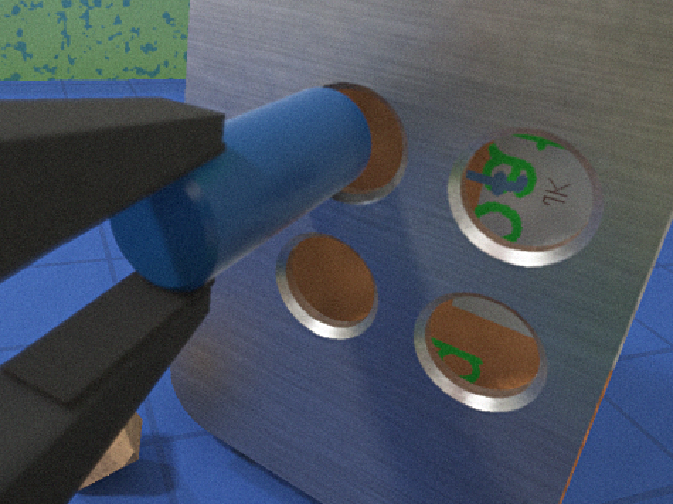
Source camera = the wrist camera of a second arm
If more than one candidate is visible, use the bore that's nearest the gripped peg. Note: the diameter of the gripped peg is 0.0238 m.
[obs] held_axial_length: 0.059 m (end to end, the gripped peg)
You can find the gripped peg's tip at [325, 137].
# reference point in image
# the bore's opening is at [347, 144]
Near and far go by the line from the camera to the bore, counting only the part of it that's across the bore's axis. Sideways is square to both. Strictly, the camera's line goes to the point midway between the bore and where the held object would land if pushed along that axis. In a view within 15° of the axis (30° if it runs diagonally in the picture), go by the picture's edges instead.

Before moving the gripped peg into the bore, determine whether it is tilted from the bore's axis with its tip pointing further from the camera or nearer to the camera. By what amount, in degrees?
0 degrees
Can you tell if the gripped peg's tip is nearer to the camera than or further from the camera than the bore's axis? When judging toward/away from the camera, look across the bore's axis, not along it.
Further
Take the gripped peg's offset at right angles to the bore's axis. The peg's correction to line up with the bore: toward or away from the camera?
Toward
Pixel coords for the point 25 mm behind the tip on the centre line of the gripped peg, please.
[267, 167]
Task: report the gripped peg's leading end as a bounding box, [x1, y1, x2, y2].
[286, 92, 368, 180]
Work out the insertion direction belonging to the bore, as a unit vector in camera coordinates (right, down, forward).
[0.58, -0.28, 0.76]
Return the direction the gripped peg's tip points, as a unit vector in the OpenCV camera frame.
[0.58, -0.28, 0.77]
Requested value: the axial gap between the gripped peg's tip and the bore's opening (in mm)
2.0
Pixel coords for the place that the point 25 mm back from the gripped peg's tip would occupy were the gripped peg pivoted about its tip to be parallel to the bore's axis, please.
[267, 167]
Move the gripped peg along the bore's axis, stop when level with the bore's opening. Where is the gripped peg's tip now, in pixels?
[329, 134]
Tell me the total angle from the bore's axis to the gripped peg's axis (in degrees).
0
